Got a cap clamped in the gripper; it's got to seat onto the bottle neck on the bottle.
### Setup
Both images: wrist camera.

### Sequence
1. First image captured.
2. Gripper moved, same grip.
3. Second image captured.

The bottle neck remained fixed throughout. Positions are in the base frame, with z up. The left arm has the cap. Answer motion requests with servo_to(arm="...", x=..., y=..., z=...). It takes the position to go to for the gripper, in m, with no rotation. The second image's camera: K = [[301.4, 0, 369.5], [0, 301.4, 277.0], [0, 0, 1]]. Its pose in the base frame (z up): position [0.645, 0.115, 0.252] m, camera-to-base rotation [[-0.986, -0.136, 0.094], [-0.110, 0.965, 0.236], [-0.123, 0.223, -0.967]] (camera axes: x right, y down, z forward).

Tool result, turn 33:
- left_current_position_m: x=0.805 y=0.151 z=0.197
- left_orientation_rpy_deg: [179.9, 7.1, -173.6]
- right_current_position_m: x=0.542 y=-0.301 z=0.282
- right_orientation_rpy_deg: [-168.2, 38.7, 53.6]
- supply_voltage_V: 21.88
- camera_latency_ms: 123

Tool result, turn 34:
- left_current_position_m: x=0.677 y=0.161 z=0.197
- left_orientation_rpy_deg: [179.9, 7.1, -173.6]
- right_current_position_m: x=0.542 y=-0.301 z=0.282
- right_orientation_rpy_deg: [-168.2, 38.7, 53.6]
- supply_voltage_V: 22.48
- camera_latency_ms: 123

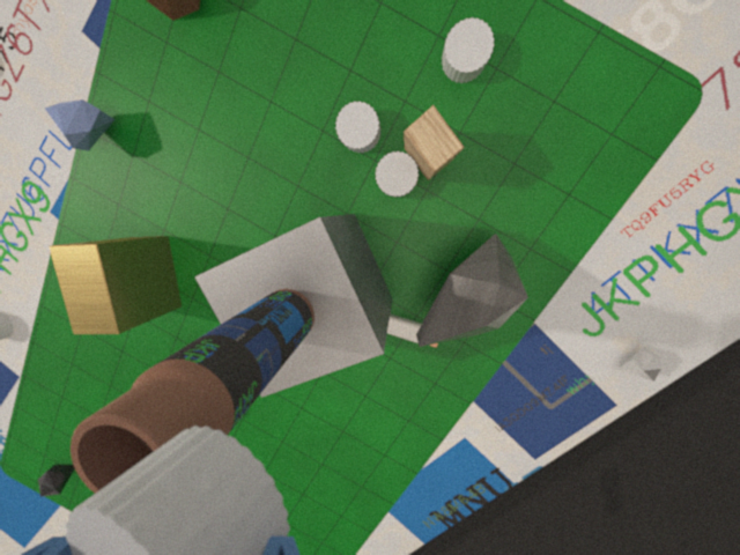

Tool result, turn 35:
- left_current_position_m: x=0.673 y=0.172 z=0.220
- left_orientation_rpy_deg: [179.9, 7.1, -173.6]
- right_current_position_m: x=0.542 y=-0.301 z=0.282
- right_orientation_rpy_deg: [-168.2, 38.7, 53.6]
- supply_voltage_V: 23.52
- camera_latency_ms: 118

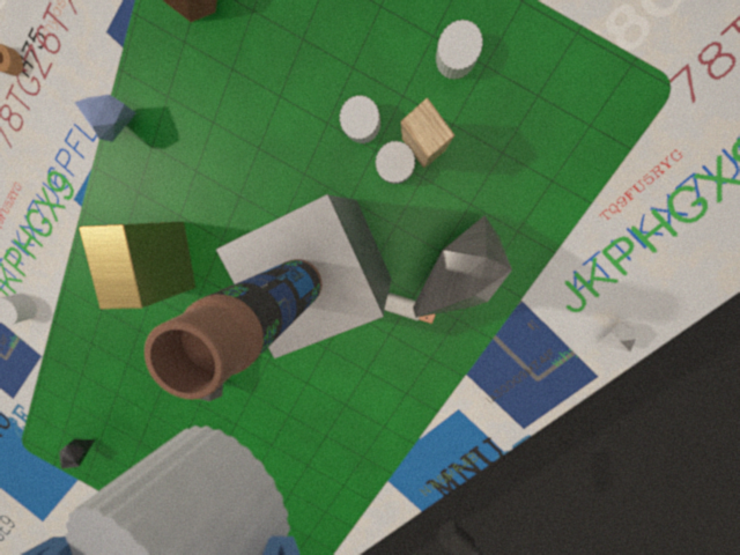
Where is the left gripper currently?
x=0.673 y=0.172 z=0.220

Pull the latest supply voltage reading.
23.52 V

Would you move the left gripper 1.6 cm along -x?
servo_to(arm="left", x=0.657, y=0.172, z=0.220)
